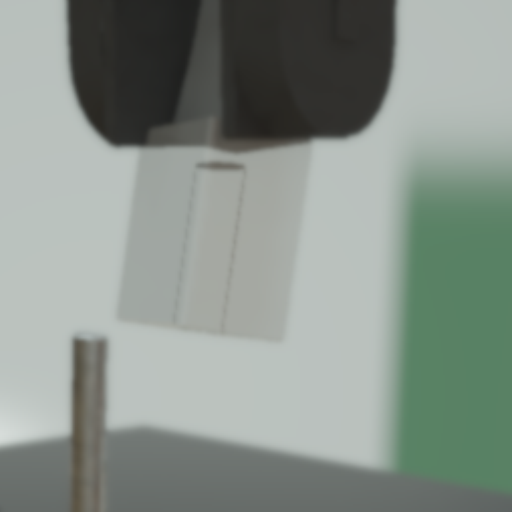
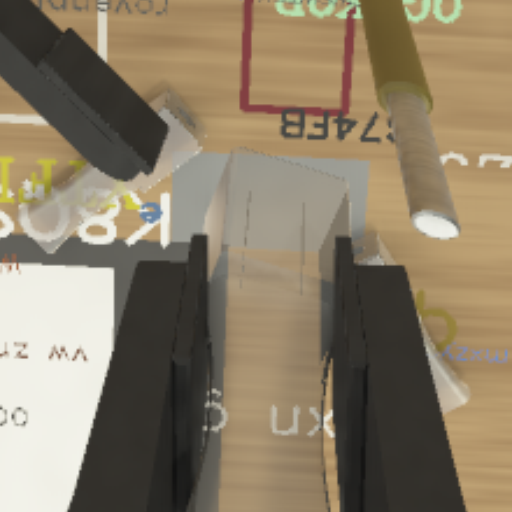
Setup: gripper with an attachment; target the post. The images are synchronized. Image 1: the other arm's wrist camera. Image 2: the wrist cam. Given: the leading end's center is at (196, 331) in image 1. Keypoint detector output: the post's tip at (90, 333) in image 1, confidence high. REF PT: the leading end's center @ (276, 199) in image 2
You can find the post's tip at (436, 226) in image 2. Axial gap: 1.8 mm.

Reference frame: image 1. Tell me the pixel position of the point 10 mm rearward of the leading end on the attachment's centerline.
(212, 225)
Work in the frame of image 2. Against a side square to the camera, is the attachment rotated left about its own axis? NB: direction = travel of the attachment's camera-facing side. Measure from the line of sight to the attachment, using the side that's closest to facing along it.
No
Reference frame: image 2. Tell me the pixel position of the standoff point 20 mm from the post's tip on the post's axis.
(461, 327)
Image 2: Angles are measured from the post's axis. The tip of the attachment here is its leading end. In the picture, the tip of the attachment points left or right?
right
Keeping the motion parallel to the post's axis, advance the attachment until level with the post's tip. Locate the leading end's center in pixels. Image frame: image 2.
(276, 192)
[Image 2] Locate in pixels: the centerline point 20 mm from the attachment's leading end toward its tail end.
(270, 323)
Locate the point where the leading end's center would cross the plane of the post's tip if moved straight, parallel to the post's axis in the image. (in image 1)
(196, 350)
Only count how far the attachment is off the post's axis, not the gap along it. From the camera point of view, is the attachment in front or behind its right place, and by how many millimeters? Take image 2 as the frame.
In front, 6 mm
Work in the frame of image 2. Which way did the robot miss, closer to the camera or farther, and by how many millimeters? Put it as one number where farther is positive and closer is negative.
-6 mm
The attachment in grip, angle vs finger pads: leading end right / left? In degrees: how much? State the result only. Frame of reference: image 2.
1° right
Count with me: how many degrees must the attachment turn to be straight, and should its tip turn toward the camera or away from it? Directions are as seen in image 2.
8 degrees, away from the camera.
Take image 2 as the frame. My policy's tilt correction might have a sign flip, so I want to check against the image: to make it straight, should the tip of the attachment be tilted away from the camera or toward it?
The tip should be tilted away from the camera.
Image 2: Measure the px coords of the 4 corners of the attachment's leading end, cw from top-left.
(234, 142), (350, 179), (316, 254), (203, 219)
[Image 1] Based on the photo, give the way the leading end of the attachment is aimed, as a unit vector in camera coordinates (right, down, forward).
[-0.14, 0.99, 0.04]
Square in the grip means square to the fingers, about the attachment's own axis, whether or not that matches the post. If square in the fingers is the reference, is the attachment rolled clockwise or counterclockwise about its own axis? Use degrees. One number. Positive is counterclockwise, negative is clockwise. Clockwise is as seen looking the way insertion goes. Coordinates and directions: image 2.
-19
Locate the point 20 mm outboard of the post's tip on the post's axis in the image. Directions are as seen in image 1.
(93, 144)
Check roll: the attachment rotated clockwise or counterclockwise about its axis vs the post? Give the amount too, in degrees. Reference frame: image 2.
1° clockwise
